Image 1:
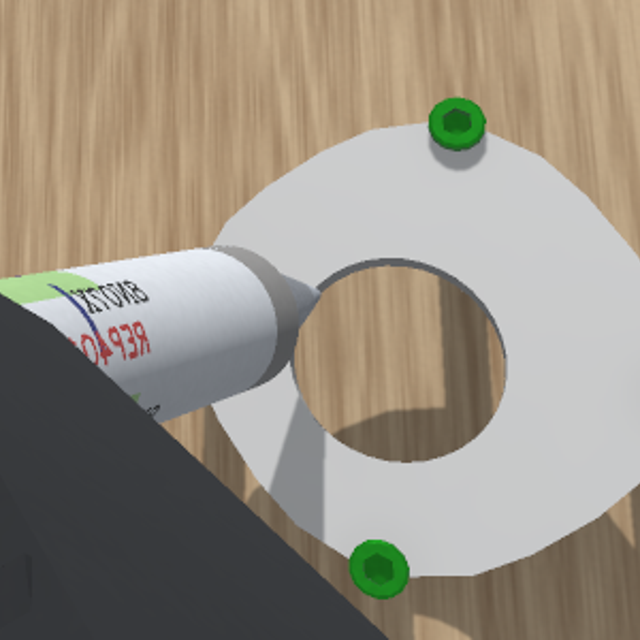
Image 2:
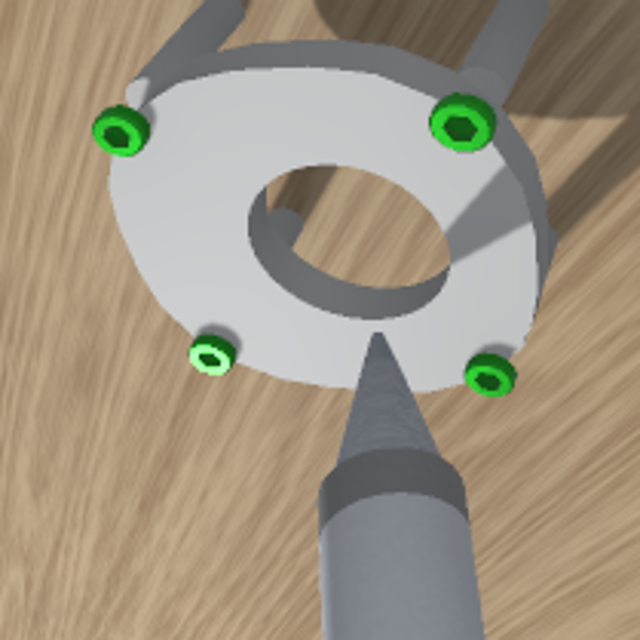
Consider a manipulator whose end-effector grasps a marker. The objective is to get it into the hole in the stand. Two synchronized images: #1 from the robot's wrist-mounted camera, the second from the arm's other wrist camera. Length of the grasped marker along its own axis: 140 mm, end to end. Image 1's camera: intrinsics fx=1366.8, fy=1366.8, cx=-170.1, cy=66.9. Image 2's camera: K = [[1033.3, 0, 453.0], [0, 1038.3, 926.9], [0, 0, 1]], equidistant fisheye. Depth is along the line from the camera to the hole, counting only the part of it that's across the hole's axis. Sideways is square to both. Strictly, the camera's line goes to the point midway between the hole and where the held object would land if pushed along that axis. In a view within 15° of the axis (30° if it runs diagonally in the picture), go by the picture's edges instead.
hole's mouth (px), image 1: (395, 358)
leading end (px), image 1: (314, 294)
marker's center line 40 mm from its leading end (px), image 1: (145, 338)
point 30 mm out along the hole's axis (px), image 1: (383, 322)
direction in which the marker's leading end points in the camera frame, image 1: [0.63, 0.04, 0.78]
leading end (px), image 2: (377, 336)
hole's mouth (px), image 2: (347, 246)
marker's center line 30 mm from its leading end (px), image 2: (396, 558)
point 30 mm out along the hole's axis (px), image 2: (240, 469)
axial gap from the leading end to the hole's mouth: 4.0 mm
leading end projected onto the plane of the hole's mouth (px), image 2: (388, 311)
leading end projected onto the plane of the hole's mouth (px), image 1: (317, 299)
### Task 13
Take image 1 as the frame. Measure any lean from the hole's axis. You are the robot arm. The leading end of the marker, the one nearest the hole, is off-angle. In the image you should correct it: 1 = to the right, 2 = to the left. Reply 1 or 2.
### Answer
2
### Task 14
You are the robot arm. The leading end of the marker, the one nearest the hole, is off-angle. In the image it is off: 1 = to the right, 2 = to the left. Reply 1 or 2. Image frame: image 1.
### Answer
1
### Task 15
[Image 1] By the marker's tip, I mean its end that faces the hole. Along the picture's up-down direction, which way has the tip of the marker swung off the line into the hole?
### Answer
Upward
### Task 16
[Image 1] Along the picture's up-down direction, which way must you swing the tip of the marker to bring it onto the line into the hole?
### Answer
Downward
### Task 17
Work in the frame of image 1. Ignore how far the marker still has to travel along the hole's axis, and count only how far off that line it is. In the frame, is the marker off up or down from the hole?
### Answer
up
